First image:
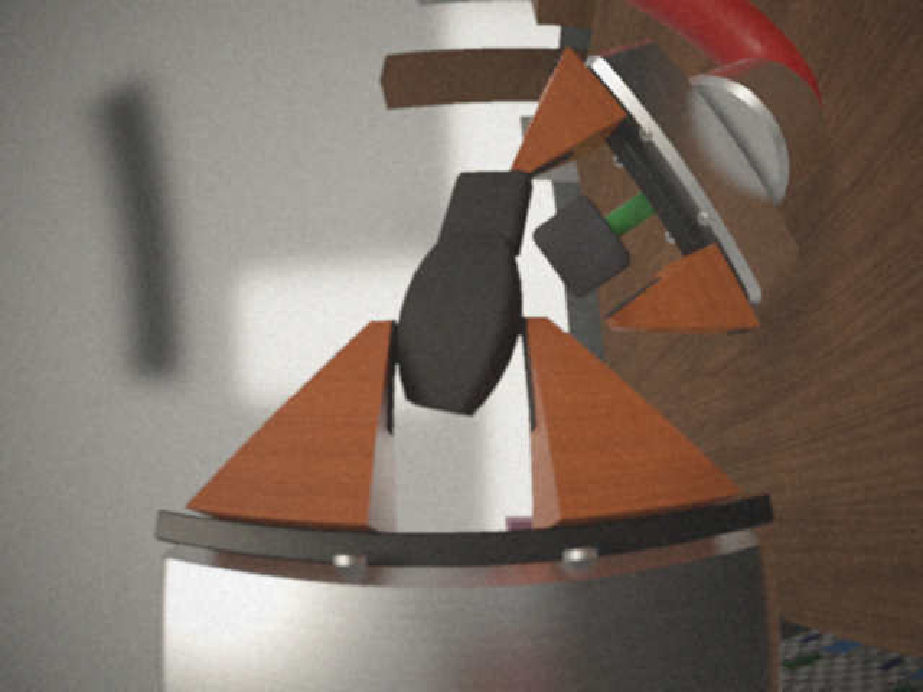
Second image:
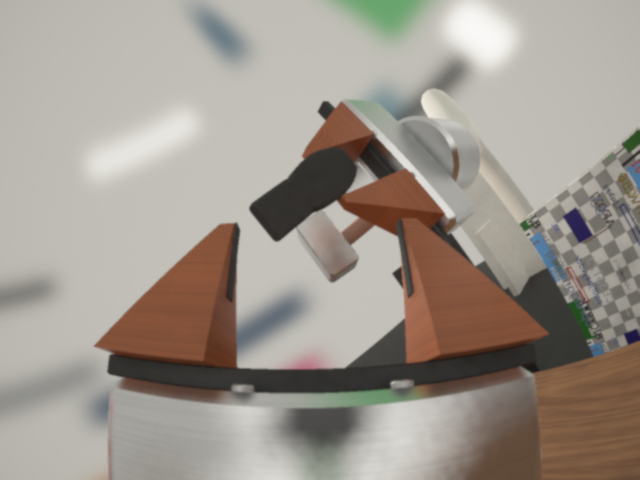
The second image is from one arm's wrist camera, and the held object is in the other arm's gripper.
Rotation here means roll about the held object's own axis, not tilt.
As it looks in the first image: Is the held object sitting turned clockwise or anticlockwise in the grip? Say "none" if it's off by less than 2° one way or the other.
Anticlockwise
